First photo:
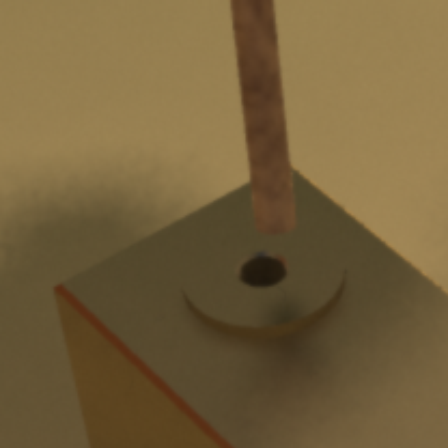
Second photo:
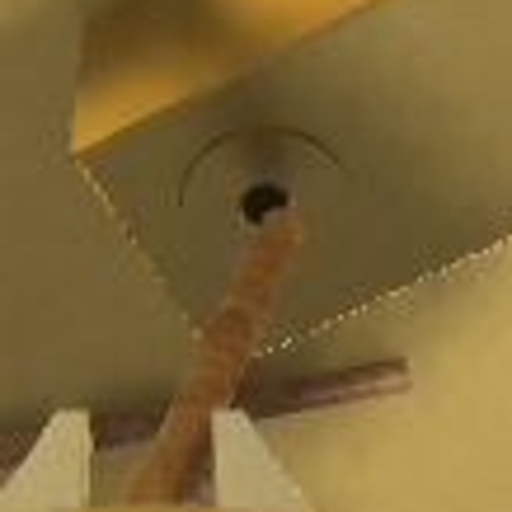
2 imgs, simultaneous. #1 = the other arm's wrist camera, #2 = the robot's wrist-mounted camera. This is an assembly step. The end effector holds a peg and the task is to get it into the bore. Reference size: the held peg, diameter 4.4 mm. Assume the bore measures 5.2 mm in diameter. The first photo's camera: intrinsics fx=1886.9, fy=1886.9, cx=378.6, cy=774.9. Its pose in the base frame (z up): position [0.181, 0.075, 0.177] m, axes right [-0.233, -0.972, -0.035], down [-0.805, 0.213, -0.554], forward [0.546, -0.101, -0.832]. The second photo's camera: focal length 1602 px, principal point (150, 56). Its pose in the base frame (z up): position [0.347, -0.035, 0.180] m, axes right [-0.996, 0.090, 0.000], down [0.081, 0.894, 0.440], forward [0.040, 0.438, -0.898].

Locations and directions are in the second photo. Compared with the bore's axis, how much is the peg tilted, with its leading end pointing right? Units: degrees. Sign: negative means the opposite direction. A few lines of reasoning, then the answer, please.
Leading end at (283, 226)
30 mm back along its center line: (201, 403)
If it were straight, that would be at (310, 416)
The difference has a component of 106.6 px left
At about 11.77 px/mm, that's 106.6 / 11.77 = 9.1 mm
Its tail end leans asin(9.1 / 30) = 18° that way, so its leading end points right
=> 18
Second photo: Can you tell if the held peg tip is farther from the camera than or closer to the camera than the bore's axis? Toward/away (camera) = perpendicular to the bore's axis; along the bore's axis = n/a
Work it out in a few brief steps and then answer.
The second photo: leading end at (283, 226), bore at (265, 207)
The first photo: leading end at (276, 226), bore at (262, 269)
Let g be the gap along the axis, d the offset away from the second photo's camera, and s the offset to the right in the second photo
s ≈ 1.6 mm
In the second photo it looks 2.1 mm out along the axis: 0.53 g + 0.85 d - 0.01 s = 2.1
In the first photo it looks 4.3 mm out along the axis: 0.75 g - 0.12 d - 0.65 s = 4.3
Solving: g = 6.8 mm, d = -1.8 mm
=> closer
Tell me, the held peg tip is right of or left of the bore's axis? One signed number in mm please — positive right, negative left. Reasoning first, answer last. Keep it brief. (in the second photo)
Leading end at (283, 226), bore at (265, 207)
Gap along the axis ≈ 6.8 mm
Pushed straight in, it lands at (279, 192)
Its miss has a component of 15.4 px right
Scale that way ≈ 9.5 px/mm
Offset = 15.4 / 9.5 = 1.6 mm
=> 1.6
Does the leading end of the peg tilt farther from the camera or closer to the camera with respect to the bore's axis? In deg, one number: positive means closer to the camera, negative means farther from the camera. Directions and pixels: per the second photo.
-3
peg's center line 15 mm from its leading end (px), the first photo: (261, 85)
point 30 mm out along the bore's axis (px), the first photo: (235, 29)
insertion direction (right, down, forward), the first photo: [0.03, 0.55, 0.83]
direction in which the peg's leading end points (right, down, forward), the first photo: [0.07, 0.78, 0.62]
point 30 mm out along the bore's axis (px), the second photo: (287, 384)
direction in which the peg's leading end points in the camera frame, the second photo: [0.31, -0.41, 0.86]
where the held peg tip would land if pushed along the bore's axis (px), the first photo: (281, 275)
